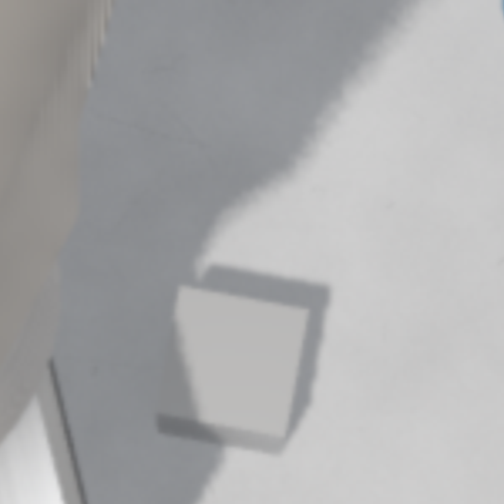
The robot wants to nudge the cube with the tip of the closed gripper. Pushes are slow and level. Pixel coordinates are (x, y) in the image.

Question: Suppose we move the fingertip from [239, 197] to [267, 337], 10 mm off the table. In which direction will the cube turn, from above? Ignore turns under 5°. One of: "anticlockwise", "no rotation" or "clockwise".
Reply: clockwise
